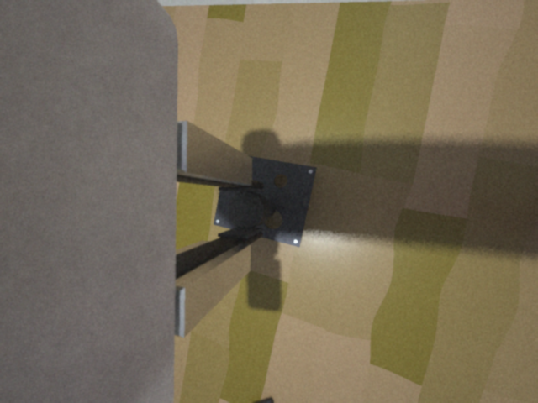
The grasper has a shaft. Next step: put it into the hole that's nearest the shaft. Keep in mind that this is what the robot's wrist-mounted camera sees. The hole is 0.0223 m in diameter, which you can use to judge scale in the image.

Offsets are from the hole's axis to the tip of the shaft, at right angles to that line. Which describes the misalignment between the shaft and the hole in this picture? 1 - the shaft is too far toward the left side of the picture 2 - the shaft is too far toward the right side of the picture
1

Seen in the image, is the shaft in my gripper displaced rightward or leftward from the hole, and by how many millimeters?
Leftward, 4.9 mm

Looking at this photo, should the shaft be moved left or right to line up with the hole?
It should be moved right.

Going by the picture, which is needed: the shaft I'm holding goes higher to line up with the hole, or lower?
lower

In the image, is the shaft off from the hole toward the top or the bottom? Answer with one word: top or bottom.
top
